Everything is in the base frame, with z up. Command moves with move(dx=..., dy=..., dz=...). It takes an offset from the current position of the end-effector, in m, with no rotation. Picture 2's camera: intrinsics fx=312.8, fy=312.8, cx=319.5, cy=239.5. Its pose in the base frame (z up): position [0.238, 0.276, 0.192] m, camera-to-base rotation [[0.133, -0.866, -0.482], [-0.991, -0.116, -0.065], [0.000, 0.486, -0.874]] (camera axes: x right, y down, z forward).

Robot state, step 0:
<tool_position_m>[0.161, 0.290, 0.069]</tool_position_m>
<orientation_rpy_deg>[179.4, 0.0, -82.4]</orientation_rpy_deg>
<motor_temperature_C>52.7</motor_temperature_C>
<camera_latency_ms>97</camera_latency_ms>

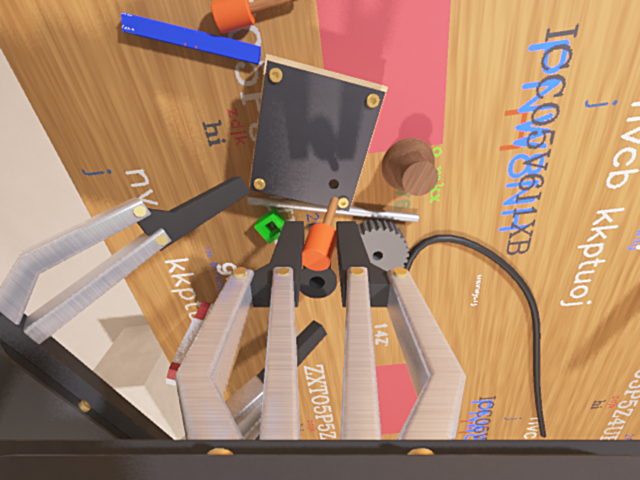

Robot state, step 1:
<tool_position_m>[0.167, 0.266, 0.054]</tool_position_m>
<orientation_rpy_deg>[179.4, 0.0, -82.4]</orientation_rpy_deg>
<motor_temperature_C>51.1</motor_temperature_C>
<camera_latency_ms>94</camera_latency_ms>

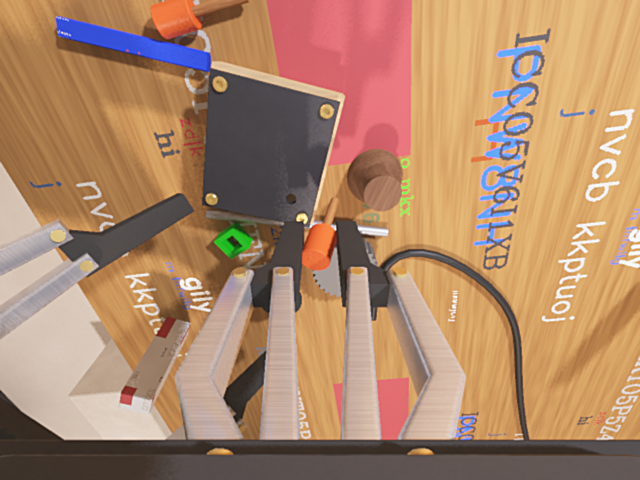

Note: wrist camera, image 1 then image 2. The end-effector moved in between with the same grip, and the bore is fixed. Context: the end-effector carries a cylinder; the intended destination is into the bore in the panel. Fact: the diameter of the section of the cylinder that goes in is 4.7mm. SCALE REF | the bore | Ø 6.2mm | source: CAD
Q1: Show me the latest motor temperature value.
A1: 51.1 C
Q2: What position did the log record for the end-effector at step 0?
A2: [0.161, 0.290, 0.069]
